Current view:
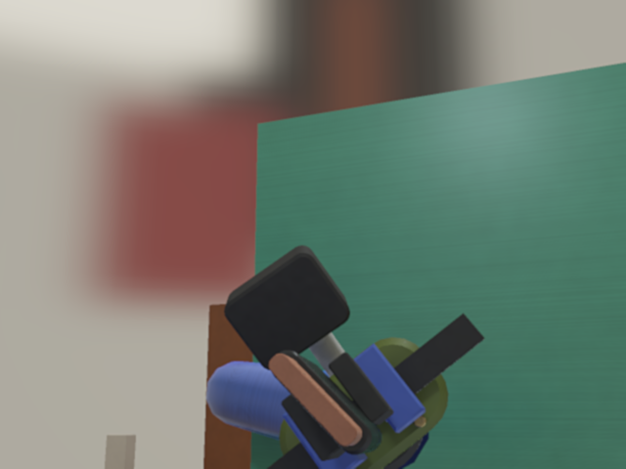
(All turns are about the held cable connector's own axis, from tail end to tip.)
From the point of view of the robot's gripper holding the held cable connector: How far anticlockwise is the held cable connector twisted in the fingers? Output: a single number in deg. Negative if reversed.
-8

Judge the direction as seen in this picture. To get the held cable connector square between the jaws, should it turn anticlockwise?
no
